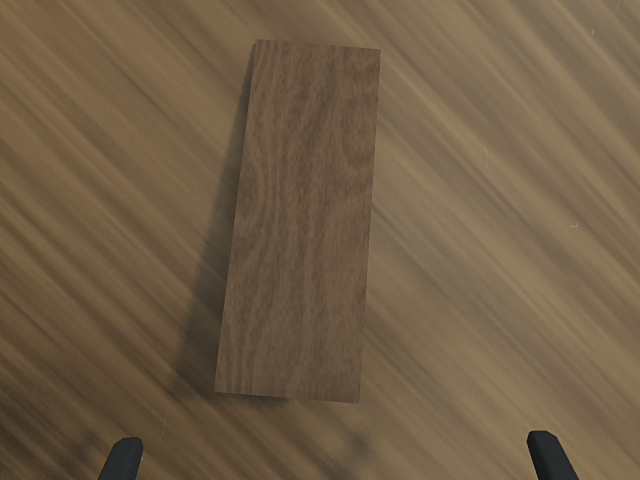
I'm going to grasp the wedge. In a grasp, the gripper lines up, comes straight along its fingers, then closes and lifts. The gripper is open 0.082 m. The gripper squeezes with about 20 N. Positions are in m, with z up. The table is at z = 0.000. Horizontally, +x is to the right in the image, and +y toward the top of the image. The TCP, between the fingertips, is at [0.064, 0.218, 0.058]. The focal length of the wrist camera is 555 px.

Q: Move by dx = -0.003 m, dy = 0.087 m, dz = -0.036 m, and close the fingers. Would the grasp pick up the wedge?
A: No

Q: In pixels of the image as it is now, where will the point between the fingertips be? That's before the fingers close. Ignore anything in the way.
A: [321, 48]
